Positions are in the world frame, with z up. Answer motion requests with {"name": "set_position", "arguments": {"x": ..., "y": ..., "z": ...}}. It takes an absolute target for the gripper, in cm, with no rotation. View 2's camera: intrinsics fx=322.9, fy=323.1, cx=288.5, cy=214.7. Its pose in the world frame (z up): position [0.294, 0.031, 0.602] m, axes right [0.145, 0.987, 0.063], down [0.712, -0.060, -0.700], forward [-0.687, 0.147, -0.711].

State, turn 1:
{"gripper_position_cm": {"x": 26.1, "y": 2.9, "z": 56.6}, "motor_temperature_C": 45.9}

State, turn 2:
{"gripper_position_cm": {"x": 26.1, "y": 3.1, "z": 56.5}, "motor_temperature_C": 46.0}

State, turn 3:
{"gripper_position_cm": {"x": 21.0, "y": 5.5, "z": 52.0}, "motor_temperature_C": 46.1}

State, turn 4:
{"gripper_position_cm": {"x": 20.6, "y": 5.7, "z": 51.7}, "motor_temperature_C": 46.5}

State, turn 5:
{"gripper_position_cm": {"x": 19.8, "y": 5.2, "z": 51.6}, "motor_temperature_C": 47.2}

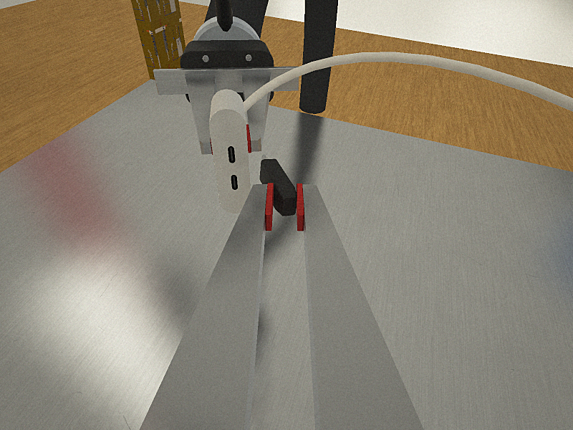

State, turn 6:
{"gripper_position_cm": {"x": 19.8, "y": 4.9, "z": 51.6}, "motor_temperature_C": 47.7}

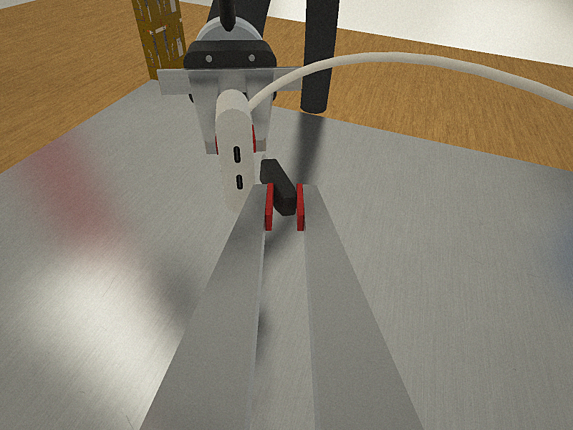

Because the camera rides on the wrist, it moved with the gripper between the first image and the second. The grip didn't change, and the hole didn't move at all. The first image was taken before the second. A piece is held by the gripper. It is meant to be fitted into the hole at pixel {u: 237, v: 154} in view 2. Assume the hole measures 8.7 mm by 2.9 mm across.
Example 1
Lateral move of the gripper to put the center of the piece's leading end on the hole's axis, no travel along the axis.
{"name": "set_position", "arguments": {"x": 19.8, "y": 3.7, "z": 51.9}}
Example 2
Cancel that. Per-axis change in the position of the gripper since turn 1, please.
{"x": -6.3, "y": 2.0, "z": -5.0}
